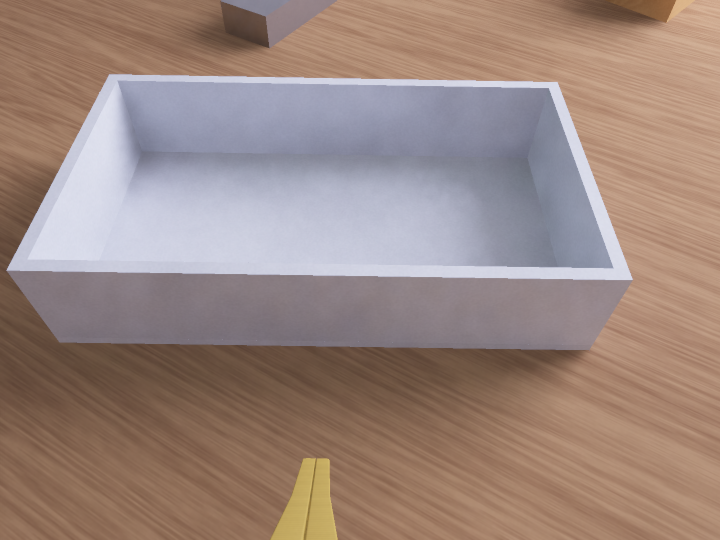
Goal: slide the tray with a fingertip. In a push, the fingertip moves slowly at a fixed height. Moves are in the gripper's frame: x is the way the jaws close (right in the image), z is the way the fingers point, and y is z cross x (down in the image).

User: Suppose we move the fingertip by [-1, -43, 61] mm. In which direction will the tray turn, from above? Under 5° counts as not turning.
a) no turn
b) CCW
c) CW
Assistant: a
